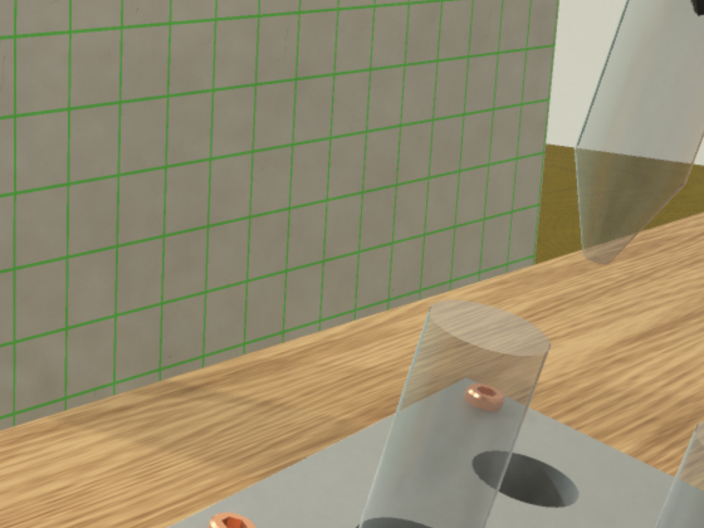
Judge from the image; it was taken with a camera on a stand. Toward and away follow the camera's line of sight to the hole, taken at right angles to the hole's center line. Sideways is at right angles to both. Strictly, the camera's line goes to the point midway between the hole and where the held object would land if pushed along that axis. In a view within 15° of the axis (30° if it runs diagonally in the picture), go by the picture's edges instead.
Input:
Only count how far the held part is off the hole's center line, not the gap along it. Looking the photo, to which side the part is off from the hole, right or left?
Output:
Left

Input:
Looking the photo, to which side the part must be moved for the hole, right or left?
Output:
Right
